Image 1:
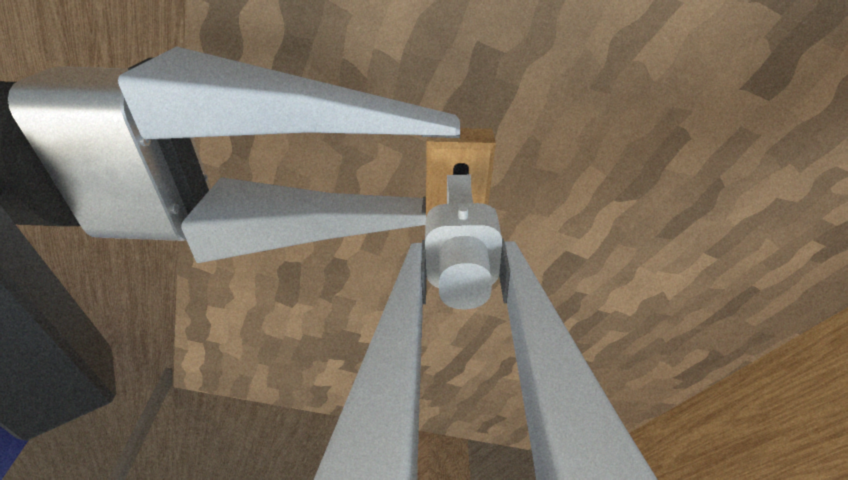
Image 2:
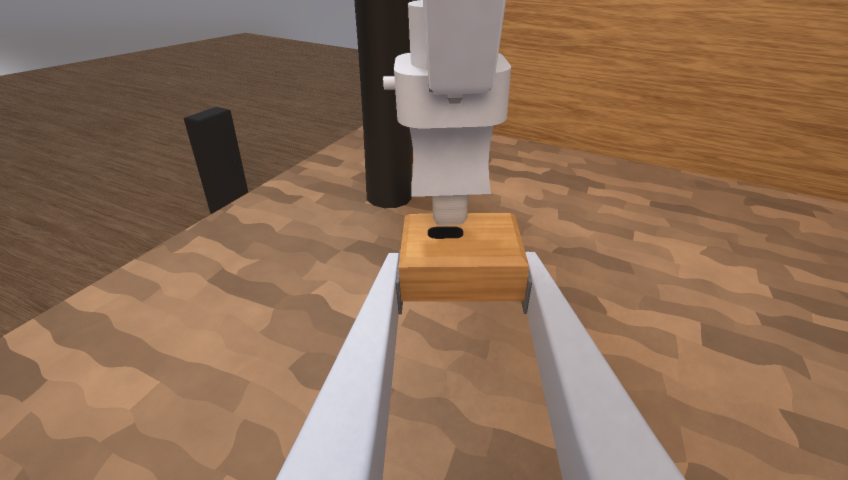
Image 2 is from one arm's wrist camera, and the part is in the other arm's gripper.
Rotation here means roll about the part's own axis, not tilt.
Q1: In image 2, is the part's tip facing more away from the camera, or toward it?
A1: Away

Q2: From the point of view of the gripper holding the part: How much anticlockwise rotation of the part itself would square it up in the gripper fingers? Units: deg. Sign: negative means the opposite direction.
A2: 0
